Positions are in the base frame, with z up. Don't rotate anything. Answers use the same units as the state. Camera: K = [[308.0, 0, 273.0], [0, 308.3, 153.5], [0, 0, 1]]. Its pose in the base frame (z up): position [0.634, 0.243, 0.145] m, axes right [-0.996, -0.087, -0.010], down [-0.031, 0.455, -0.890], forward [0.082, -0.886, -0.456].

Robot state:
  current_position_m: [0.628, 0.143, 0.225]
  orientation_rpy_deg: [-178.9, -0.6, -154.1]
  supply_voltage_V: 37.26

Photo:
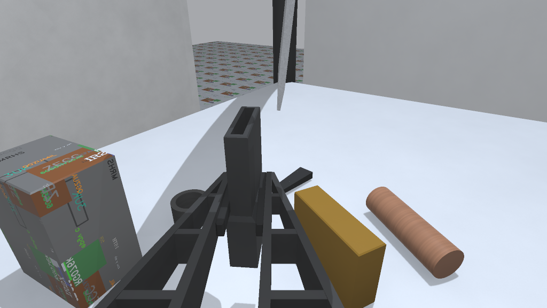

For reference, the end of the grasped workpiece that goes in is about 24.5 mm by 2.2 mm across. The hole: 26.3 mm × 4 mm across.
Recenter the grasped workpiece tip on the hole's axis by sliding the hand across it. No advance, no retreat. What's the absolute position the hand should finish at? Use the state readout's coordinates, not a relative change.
[0.640, 0.151, 0.225]
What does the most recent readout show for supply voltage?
37.26 V
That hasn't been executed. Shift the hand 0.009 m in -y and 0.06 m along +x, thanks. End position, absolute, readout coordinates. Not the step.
[0.688, 0.134, 0.225]
